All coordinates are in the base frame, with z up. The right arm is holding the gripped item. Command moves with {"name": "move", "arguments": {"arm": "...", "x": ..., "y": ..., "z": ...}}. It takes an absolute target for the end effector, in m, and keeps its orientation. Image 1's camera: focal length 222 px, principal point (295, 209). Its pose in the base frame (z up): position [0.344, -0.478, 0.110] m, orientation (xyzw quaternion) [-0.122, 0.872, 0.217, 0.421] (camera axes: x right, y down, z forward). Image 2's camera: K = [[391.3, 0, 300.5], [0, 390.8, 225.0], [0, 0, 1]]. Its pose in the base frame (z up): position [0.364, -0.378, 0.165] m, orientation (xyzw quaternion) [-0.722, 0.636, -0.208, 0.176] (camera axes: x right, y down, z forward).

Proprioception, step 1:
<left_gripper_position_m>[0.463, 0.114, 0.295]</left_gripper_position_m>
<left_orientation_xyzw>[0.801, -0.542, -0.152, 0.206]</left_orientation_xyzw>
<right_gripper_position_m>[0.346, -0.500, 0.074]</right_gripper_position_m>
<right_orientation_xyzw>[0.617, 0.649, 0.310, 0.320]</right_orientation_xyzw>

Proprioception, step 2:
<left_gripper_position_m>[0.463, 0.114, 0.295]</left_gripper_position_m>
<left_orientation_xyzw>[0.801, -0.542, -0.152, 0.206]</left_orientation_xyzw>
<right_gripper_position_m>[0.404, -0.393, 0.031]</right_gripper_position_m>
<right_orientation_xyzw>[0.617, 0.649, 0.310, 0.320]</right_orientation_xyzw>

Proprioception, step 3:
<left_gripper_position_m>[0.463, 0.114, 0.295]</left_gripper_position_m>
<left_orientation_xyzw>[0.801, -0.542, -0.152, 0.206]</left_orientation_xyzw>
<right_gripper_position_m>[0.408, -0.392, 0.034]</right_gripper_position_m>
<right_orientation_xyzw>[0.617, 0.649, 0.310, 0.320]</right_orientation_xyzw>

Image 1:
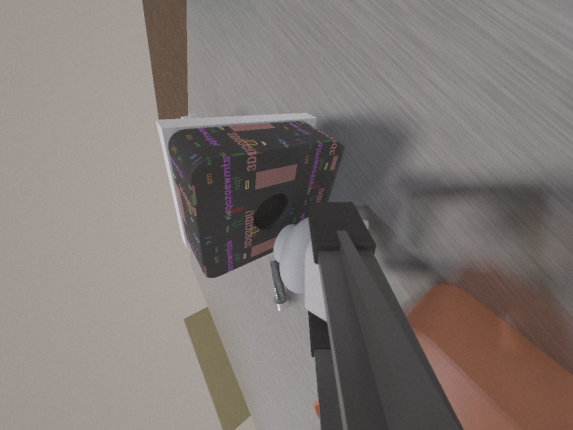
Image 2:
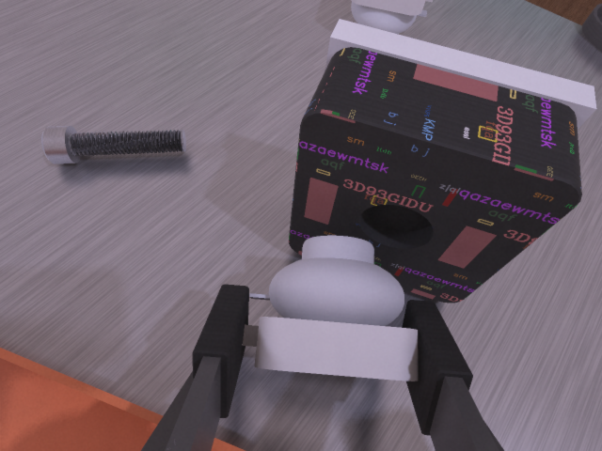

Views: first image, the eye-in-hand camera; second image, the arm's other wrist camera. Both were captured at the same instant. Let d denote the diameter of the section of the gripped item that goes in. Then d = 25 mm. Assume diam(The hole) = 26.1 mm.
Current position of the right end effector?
[0.408, -0.392, 0.034]
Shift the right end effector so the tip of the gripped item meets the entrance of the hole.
{"name": "move", "arguments": {"arm": "right", "x": 0.415, "y": -0.411, "z": 0.038}}
